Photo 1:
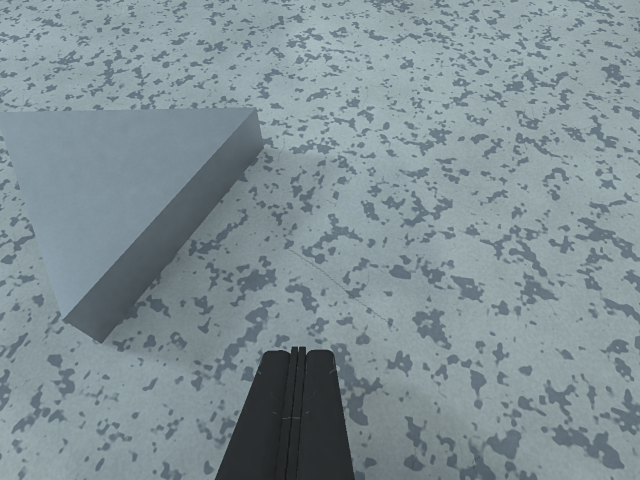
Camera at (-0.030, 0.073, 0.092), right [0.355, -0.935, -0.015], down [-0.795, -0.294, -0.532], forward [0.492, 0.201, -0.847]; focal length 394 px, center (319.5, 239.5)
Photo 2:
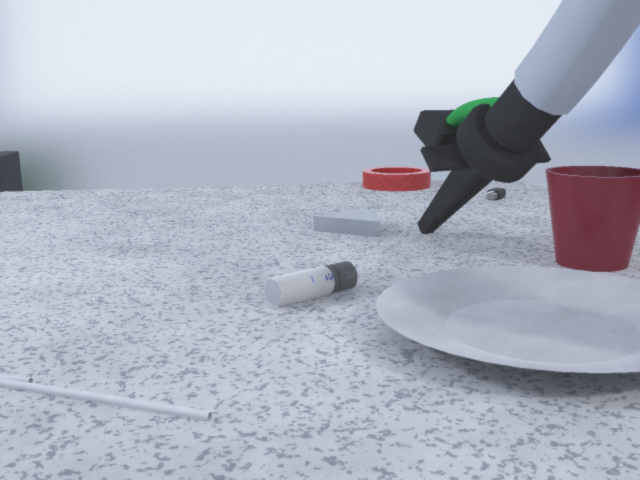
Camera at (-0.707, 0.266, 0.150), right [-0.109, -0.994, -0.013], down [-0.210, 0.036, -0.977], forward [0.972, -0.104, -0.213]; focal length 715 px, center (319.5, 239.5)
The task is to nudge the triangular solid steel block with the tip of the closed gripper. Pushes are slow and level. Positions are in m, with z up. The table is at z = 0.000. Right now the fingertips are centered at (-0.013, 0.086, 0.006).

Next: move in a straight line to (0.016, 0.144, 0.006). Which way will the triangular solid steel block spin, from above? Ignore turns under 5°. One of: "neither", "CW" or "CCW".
neither

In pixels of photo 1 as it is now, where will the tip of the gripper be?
(147, 198)

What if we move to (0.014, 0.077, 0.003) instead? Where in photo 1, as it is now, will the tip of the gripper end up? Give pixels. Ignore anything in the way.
(372, 285)

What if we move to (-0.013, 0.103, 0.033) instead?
(194, 296)
